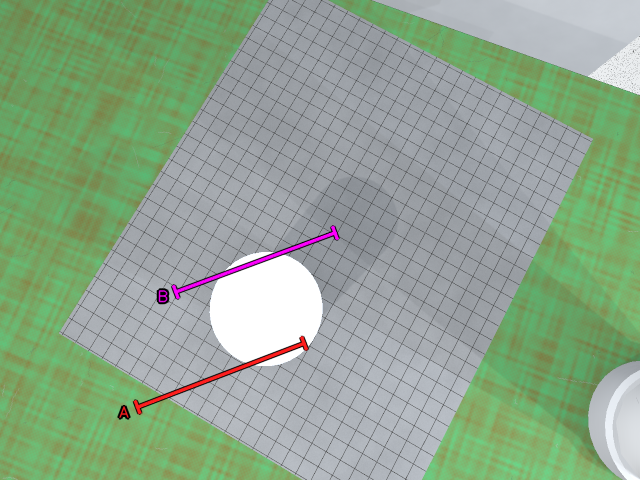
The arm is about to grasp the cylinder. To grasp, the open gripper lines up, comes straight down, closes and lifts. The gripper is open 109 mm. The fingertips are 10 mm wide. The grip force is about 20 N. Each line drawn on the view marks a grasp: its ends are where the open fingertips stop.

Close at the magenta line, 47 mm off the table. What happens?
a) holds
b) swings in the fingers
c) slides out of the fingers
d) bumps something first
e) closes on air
c
